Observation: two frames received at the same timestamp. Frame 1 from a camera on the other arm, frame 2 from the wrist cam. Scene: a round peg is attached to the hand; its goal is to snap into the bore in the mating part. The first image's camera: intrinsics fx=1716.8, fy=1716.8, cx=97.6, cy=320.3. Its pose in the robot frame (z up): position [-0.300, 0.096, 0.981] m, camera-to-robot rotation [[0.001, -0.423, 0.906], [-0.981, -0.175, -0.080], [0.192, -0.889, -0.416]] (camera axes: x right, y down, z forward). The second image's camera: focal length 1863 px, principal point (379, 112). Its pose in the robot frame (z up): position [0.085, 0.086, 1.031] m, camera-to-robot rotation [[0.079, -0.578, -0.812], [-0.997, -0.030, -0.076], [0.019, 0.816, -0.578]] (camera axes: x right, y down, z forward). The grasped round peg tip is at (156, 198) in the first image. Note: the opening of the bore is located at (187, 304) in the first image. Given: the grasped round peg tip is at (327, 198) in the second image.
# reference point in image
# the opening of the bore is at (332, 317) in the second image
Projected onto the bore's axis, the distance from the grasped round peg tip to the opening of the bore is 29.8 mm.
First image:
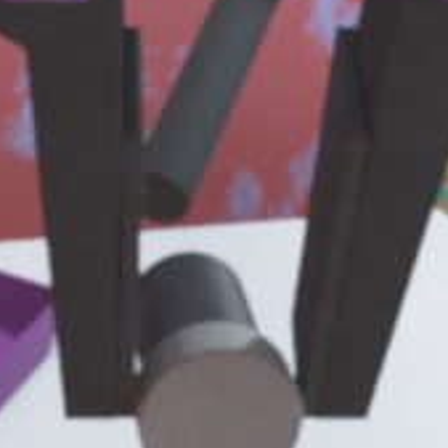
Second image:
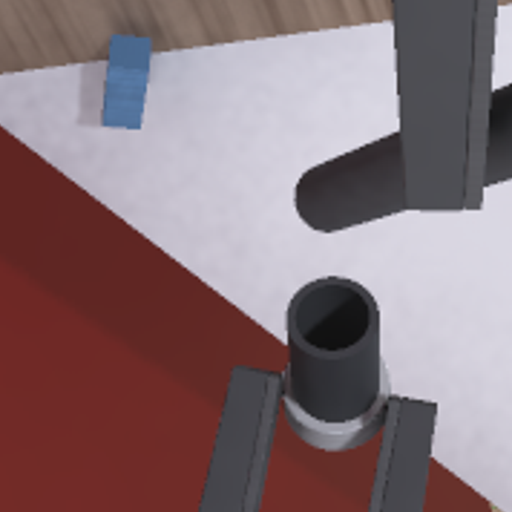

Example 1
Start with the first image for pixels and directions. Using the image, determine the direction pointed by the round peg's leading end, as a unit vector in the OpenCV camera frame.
[-0.32, 0.70, -0.63]

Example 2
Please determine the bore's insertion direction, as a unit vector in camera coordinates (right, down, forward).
[0.08, 0.44, -0.89]

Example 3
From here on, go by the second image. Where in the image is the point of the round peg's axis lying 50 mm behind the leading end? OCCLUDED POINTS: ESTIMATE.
(480, 143)

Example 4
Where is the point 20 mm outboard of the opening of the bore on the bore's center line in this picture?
(328, 240)

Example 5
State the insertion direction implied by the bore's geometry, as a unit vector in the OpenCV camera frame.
[0.00, 0.57, 0.82]

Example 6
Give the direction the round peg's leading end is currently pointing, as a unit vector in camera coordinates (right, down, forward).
[-0.32, 0.15, 0.94]

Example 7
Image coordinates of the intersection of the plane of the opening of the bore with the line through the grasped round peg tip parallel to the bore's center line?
(333, 317)

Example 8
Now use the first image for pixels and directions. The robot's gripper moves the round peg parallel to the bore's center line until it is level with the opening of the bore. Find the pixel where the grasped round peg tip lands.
(187, 305)

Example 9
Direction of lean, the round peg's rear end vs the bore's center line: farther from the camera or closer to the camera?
closer

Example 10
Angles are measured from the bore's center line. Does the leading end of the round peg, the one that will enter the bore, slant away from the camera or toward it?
away

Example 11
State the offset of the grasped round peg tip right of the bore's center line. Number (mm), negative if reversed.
0

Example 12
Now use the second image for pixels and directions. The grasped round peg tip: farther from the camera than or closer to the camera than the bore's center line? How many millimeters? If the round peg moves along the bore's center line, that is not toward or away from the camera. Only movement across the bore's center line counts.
0 mm
